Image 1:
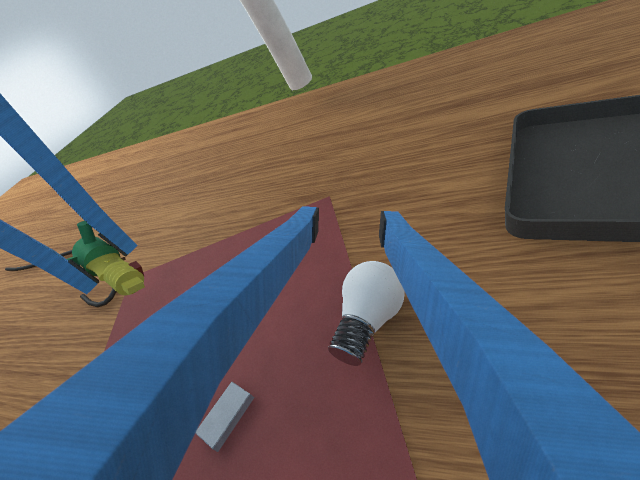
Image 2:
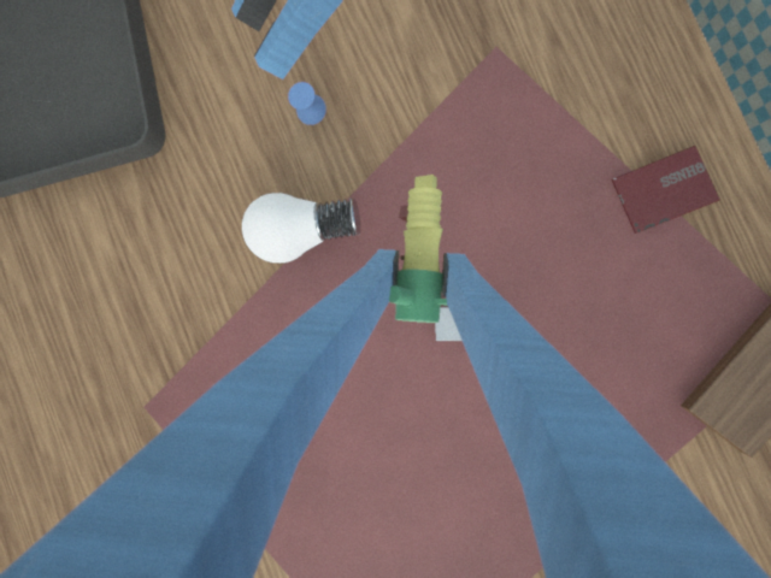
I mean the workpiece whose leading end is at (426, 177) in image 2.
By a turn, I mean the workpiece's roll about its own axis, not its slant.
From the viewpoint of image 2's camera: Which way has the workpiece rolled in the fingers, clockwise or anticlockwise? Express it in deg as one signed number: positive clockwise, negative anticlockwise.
-27
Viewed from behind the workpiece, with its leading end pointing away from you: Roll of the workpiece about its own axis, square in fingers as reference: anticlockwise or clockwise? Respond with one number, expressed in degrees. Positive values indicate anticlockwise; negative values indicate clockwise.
27
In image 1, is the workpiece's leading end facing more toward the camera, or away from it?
toward
